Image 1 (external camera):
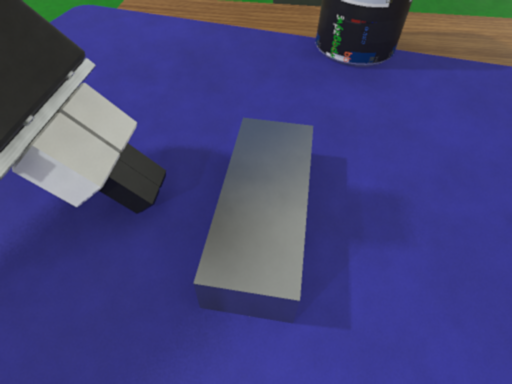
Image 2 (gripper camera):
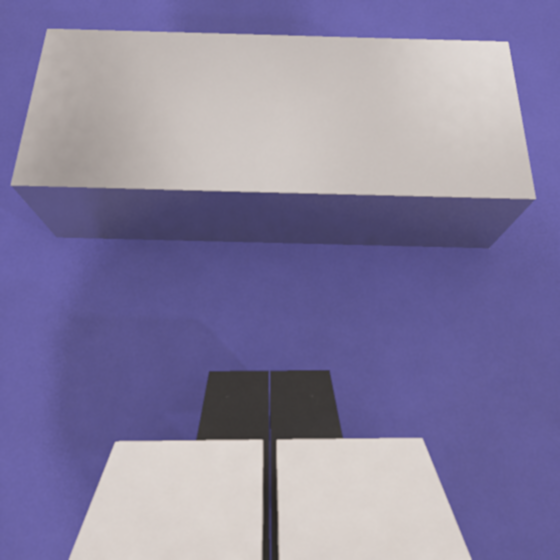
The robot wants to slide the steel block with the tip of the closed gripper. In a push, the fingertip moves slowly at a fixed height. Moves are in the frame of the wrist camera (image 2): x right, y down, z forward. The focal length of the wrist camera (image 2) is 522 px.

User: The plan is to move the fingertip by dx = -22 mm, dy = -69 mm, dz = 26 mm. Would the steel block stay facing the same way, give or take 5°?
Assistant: No.

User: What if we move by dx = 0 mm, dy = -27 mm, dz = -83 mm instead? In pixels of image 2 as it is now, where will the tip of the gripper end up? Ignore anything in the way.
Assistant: [239, 245]
